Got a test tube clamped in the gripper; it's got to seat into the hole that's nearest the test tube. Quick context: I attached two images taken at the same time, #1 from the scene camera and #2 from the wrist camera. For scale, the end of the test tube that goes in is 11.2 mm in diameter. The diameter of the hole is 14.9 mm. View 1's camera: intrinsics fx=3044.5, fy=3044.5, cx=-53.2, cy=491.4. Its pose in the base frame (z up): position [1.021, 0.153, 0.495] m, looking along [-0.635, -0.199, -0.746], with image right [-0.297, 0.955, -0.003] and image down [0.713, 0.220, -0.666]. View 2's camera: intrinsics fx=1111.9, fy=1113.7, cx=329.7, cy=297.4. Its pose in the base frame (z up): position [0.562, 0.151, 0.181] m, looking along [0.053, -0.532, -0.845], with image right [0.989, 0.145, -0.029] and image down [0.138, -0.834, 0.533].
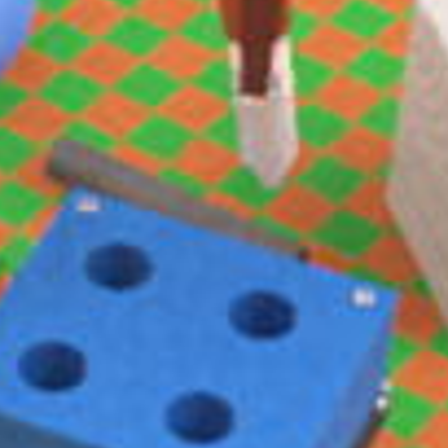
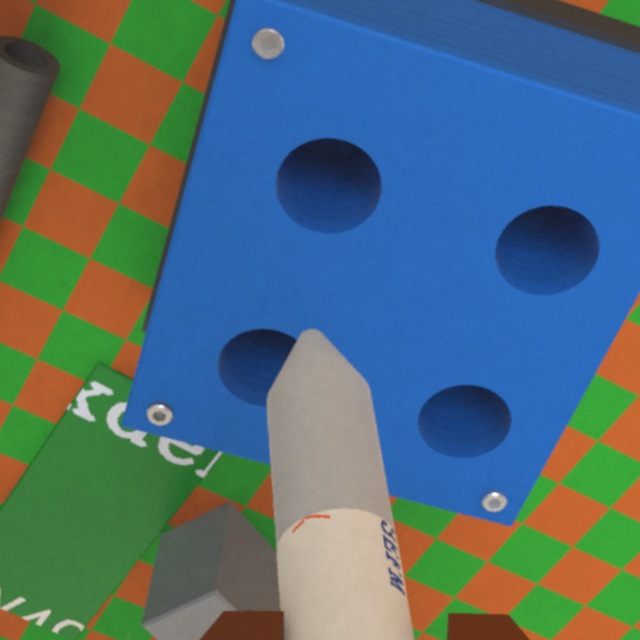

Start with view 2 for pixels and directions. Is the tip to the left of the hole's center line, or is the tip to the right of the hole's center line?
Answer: Left
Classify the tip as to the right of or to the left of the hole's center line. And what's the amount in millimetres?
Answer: 1 mm left
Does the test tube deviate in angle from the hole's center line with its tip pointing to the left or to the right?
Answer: Left
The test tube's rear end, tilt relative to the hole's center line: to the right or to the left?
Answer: Right
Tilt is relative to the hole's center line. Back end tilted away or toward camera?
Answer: away
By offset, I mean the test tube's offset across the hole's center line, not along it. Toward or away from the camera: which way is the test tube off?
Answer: Away from the camera
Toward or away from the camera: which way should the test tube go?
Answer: Toward the camera
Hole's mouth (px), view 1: (262, 315)
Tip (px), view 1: (272, 183)
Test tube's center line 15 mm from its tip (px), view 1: (267, 133)
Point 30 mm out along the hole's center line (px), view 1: (273, 210)
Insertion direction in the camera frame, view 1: [0.00, 0.67, 0.75]
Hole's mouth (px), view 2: (328, 186)
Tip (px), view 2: (311, 338)
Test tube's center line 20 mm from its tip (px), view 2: (327, 472)
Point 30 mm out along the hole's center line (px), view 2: (320, 301)
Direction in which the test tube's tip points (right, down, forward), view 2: [-0.10, -0.64, 0.77]
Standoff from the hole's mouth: 37 mm
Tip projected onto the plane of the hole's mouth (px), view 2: (322, 191)
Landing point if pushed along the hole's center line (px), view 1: (258, 311)
